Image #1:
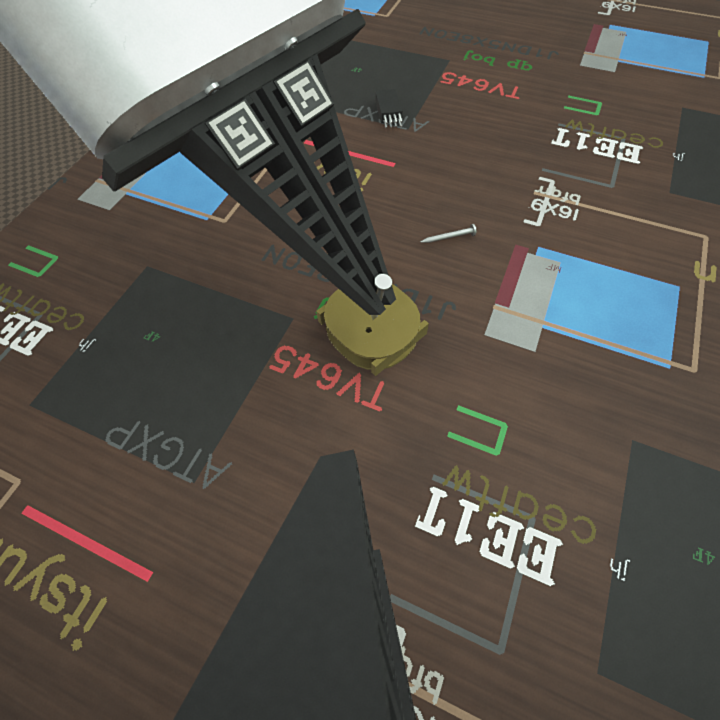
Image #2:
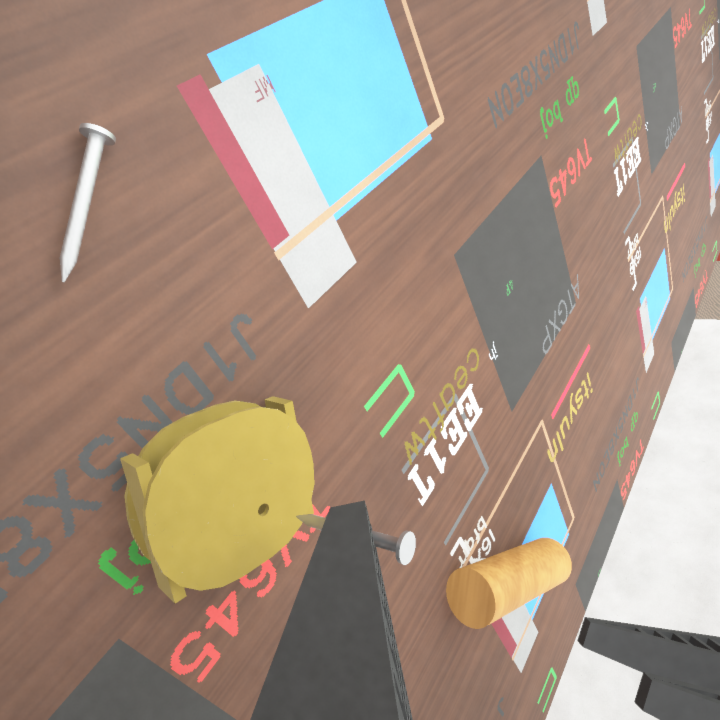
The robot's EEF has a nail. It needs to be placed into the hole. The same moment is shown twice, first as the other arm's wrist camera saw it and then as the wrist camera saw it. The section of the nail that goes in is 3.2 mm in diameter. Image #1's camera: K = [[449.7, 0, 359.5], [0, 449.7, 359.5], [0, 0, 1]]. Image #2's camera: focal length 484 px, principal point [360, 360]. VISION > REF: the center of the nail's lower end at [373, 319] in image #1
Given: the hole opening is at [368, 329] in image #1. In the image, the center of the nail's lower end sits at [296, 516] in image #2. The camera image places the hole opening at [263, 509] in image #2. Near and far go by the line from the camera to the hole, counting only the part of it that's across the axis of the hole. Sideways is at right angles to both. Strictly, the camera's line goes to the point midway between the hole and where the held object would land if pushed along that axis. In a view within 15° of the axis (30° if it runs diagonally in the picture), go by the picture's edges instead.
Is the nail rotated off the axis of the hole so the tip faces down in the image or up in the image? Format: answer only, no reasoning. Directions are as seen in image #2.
Down
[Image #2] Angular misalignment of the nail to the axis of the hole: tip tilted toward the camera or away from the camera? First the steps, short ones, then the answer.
If it were straight, the nail would be seen about 43° from end-on
It's seen about 49° from end-on
Its tail end leans 49 - 43 = 6° away from the camera, so its tip points toward the camera
Final answer: Toward
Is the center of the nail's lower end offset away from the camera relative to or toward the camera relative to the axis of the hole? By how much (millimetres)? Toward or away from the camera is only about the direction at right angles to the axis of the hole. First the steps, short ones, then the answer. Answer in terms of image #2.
Image #2: tip at [296, 516], hole at [263, 509]
Image #1: tip at [373, 319], hole at [368, 329]
Let g be the gap along the axis, d the offset away from image #2's camera, and s the offset downward in image #2
s ≈ -2.4 mm
In image #2 it looks 8.3 mm out along the axis: 0.64 g + 0.77 d + 0.01 s = 8.3
In image #1 it looks 4.6 mm out along the axis: 0.54 g - 0.83 d + 0.11 s = 4.6
Solving: g = 11.3 mm, d = 1.5 mm
Final answer: 1.5 mm away
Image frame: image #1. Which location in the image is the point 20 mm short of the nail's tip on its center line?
[378, 298]
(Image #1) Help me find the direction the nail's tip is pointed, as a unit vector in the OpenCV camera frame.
[-0.10, 0.39, 0.92]
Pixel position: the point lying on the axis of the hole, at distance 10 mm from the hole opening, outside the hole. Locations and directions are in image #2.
[285, 521]
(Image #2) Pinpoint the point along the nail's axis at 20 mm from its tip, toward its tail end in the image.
[358, 534]
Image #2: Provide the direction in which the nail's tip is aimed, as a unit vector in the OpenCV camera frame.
[-0.81, -0.02, 0.59]
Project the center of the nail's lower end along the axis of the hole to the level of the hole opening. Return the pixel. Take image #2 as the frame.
[271, 503]
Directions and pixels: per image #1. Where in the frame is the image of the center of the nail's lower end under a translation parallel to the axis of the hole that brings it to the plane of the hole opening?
[373, 332]
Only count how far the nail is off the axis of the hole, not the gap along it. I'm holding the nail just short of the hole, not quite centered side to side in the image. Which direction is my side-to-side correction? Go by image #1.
Leftward.
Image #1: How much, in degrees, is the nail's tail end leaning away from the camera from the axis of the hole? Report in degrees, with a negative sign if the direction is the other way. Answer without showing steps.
-6
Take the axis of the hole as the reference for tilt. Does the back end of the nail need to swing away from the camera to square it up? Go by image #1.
Yes
